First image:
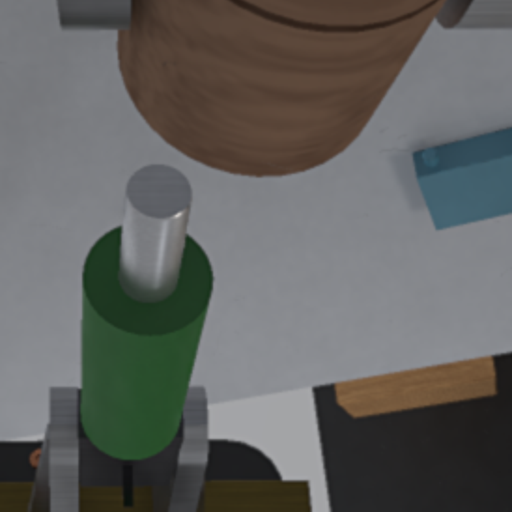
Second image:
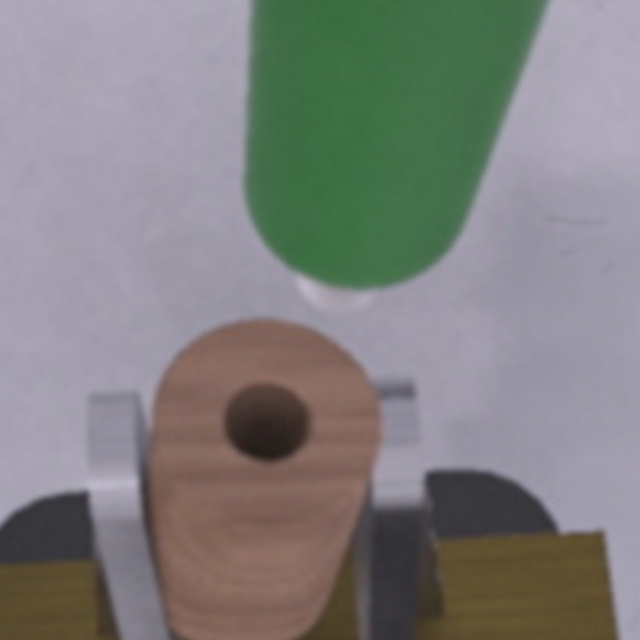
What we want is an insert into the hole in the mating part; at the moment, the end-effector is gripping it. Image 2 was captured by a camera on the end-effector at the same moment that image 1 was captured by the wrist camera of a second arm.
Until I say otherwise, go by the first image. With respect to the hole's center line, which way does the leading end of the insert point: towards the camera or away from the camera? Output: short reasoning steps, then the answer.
Leading end at (159, 190)
50 mm back along its center line: (134, 382)
If it were straight, that would be at (115, 337)
The difference has a component of 36.9 px towards the camera
At about 6.22 px/mm, that's 36.9 / 6.22 = 5.9 mm
Its tail end leans asin(5.9 / 50) = 7° that way, so its leading end points away from the camera
=> Away
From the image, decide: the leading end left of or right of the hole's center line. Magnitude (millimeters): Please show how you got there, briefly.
Leading end at (159, 190), hole at (250, 57)
Gap along the axis ≈ 27.1 mm
Pushed straight in, it lands at (203, 41)
Its miss has a component of 49.4 px left
Scale that way ≈ 12.24 px/mm
Offset = 49.4 / 12.24 = 4.0 mm
=> Left, 4.0 mm
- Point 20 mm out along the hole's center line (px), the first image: (206, 172)
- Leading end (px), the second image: (340, 271)
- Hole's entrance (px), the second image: (267, 420)
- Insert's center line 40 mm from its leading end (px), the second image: (387, 37)
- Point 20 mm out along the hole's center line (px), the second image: (286, 325)
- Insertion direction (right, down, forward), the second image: [-0.04, 0.39, 0.92]
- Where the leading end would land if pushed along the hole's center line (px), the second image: (307, 407)
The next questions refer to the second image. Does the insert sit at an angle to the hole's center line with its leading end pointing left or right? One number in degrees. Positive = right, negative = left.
+1
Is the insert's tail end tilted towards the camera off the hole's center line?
Yes
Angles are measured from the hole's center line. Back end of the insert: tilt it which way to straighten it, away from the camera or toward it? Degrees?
Away from the camera, 9°
